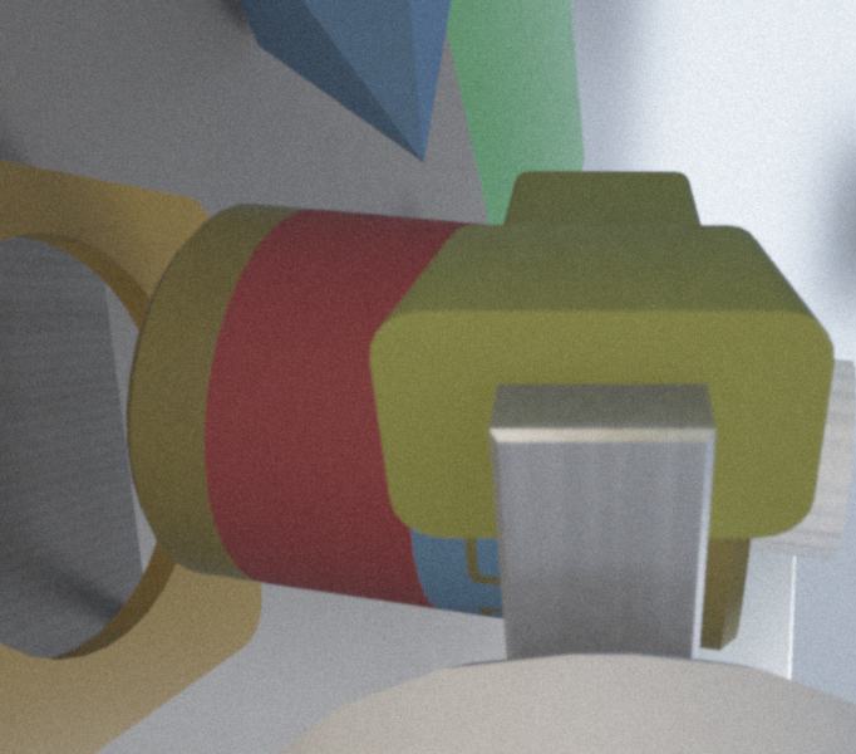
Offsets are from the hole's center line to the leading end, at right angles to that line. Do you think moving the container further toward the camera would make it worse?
No
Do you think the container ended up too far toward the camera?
No
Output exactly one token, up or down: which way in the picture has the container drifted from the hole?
up
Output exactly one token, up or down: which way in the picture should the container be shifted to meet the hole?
down
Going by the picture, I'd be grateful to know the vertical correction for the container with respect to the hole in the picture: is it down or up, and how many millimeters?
Down, 6.0 mm
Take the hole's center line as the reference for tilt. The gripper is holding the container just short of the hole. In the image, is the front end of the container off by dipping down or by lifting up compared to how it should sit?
up
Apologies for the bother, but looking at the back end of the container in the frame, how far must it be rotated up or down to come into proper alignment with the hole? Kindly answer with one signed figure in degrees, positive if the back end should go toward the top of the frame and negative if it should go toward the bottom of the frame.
+11.5°
